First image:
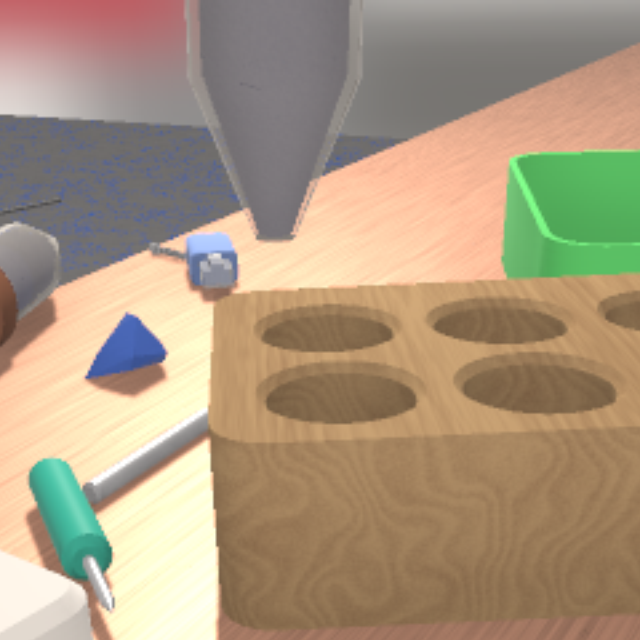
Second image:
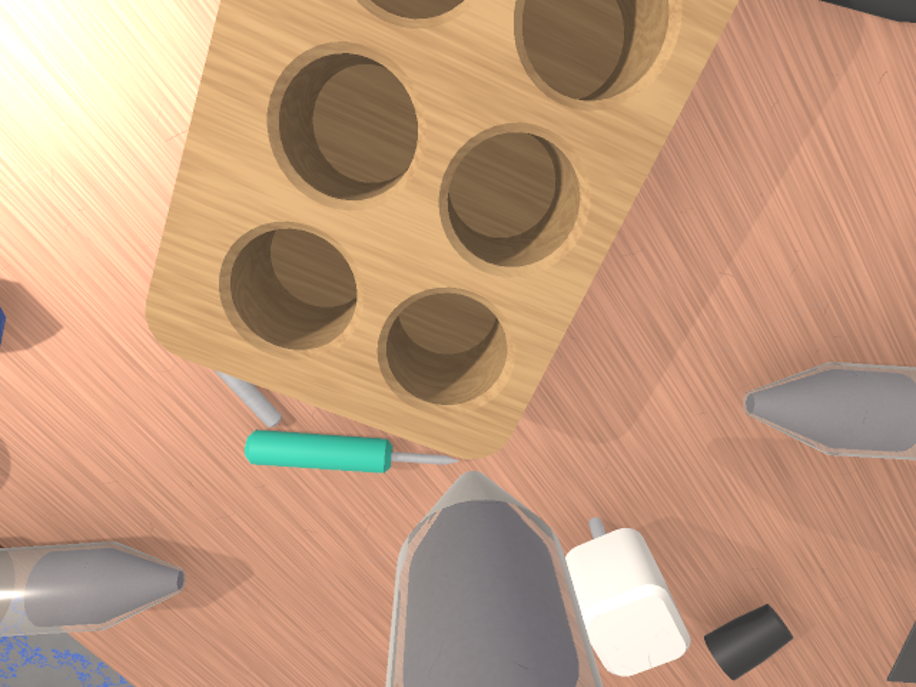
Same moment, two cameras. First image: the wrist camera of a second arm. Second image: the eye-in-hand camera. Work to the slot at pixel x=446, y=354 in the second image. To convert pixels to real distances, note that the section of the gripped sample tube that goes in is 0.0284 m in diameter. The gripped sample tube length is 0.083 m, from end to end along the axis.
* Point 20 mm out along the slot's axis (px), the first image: [340, 290]
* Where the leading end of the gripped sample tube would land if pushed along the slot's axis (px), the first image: [280, 414]
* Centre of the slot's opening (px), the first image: [340, 390]
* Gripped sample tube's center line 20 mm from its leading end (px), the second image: [478, 549]
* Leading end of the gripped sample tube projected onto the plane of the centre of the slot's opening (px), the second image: [468, 410]
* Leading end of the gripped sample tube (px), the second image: [472, 485]
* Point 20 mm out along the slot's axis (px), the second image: [446, 388]
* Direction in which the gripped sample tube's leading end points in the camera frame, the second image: [-0.03, -0.34, 0.94]
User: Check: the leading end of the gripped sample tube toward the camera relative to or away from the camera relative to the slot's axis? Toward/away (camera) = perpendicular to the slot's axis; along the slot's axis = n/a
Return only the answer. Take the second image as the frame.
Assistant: Away
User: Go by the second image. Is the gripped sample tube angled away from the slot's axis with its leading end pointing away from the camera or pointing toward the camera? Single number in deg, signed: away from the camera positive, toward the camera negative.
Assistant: 1.4
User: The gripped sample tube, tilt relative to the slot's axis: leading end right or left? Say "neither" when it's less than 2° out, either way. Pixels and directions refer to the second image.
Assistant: neither
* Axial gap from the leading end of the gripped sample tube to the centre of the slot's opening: 33 mm
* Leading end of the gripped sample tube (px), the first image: [275, 237]
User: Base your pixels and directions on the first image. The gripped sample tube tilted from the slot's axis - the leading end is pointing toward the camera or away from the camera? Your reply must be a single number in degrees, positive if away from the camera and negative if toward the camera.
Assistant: 0.5
